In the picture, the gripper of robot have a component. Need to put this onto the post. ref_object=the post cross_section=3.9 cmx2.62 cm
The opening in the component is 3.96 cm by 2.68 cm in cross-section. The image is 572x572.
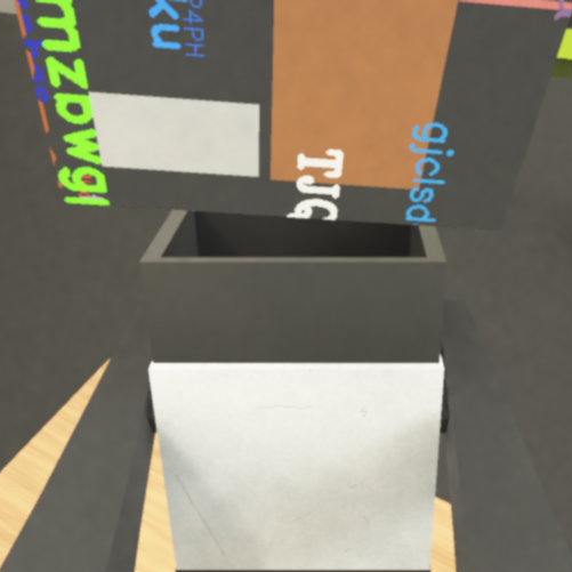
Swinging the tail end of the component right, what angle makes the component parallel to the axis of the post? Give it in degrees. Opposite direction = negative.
-4
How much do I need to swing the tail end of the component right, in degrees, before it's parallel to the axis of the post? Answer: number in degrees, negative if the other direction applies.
-4
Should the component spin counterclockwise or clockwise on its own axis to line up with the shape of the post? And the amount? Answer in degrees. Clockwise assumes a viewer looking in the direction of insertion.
1 degree clockwise
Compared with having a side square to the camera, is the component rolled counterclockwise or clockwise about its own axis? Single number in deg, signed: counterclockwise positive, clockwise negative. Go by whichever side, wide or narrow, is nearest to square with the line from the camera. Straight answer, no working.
-1
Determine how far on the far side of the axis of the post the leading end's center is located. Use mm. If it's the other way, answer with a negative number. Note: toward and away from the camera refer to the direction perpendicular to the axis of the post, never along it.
-17
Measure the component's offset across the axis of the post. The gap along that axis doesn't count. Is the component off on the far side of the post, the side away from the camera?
No
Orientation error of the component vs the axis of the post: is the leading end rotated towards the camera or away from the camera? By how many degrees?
21 degrees away
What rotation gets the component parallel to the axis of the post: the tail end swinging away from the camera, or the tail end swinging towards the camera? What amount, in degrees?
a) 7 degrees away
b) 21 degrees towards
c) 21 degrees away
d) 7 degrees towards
c
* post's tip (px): x=298, y=226
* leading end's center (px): x=292, y=131
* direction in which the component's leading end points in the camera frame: [-0.09, 0.67, 0.74]
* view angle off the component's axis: 56 degrees
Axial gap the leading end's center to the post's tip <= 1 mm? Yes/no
no
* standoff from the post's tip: 17 mm
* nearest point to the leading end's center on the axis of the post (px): x=294, y=101
